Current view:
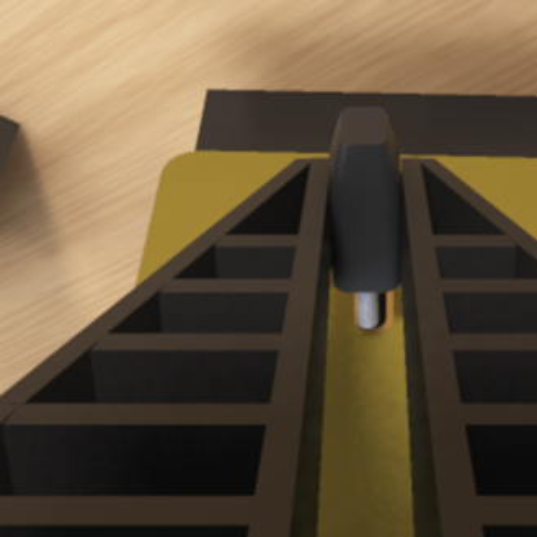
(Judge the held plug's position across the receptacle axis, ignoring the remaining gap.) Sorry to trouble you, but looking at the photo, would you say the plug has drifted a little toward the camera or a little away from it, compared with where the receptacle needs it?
toward
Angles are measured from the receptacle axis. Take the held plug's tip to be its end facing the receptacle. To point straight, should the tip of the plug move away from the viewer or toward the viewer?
away
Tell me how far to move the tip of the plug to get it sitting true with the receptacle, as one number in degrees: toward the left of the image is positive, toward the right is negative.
2°
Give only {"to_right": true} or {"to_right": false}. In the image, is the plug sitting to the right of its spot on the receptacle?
{"to_right": false}
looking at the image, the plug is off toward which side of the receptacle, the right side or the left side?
the left side
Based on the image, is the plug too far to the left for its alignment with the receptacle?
Yes
